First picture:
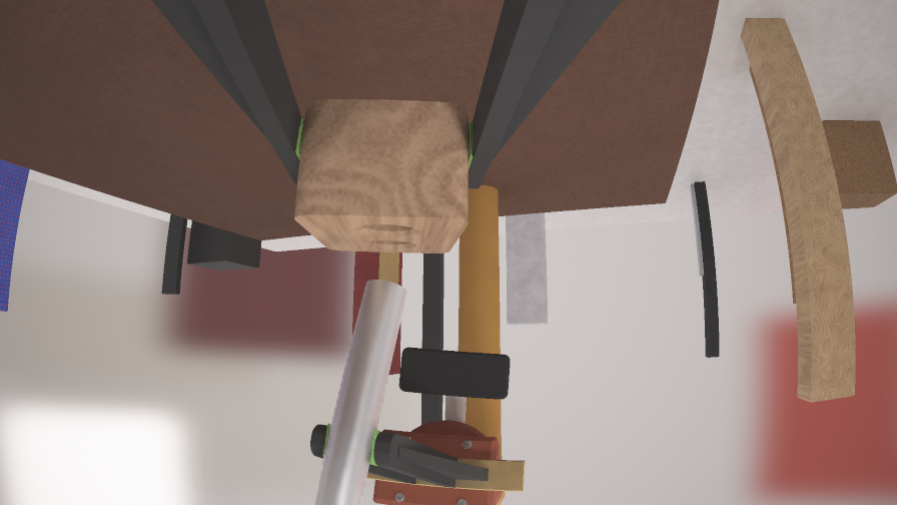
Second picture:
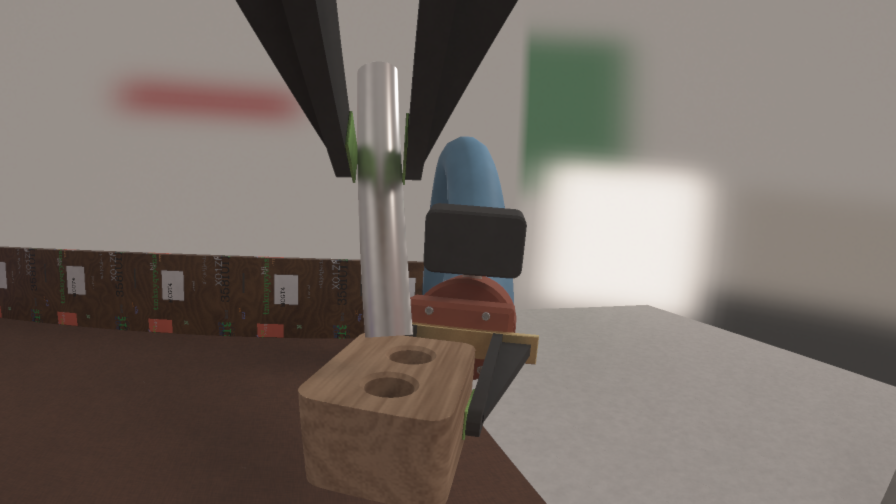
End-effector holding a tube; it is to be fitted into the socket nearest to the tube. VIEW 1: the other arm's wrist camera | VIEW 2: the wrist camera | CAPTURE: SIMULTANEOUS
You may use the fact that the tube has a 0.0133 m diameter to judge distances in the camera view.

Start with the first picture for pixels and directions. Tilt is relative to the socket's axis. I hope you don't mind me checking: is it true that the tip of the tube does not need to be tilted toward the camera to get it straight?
No
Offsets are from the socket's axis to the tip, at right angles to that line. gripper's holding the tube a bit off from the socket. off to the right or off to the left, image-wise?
to the left
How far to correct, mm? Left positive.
-0.7 mm
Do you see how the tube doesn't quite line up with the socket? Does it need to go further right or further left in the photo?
It needs to go further right.
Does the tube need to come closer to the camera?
No.
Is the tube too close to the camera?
Yes.
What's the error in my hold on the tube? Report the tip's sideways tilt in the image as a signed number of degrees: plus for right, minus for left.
12°
